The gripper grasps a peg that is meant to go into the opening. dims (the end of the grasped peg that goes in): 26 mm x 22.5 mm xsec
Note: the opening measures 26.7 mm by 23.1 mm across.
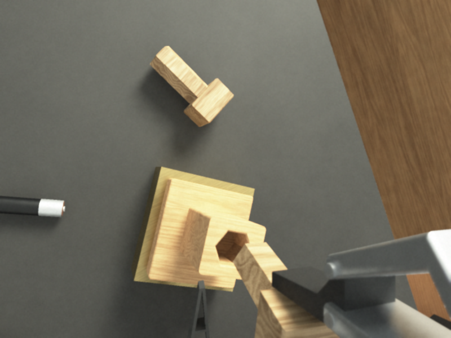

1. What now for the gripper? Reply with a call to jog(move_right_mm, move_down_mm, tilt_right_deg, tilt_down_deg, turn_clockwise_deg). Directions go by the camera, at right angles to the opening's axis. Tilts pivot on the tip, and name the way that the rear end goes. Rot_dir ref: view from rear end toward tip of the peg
jog(0.5, 1.9, 4, -15, 13)
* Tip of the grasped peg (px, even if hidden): (253, 259)
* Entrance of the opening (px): (233, 249)
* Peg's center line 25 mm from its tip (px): (269, 284)
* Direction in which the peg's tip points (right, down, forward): [-0.28, -0.26, 0.92]
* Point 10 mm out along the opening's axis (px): (239, 253)
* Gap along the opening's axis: 32.7 mm
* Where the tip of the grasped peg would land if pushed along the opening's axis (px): (233, 246)
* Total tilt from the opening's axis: 16°
